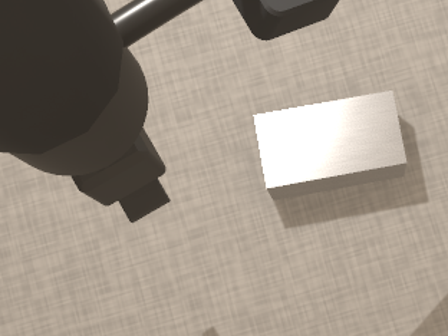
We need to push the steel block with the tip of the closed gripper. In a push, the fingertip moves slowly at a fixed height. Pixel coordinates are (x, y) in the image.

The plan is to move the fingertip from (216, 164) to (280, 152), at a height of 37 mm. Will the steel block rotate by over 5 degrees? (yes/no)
no

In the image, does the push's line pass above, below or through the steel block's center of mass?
Through it

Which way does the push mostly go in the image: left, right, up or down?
right
